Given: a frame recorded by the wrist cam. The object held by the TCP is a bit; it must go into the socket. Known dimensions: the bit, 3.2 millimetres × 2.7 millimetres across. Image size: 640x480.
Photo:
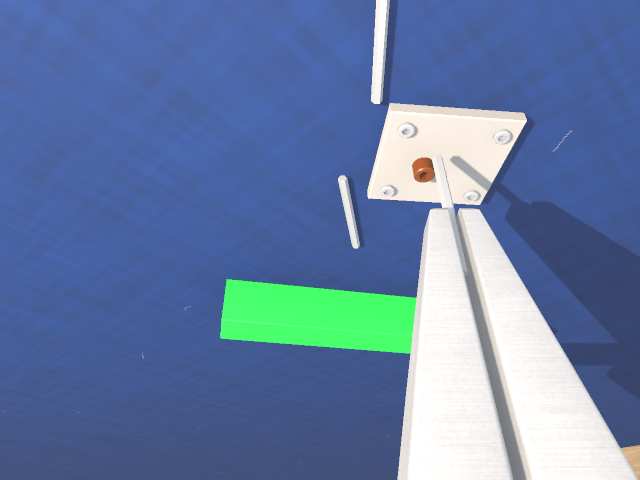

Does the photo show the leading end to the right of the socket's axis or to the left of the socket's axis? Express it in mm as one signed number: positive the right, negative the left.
4.5
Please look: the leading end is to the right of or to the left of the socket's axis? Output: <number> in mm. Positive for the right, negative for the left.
4.5
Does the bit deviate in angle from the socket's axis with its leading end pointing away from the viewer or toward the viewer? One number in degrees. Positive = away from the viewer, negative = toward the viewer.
-1.6
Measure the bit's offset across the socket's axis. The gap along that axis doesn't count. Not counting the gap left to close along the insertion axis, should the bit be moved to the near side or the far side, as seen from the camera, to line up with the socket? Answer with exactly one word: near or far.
far
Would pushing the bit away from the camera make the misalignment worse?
No
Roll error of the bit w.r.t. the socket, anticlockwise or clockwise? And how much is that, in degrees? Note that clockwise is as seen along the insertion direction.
Can't tell exactly from this view: somewhere between 12.0° clockwise and 22.0° anticlockwise. I'd look again from closer, or from another side.
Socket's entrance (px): (424, 176)
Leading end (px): (437, 157)
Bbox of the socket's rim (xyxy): [418, 172, 430, 180]
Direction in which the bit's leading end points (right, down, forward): [-0.02, -0.82, 0.57]
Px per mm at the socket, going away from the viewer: 2.2
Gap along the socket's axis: 1.9 mm
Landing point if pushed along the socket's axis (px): (436, 153)
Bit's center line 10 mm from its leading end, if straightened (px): (442, 183)
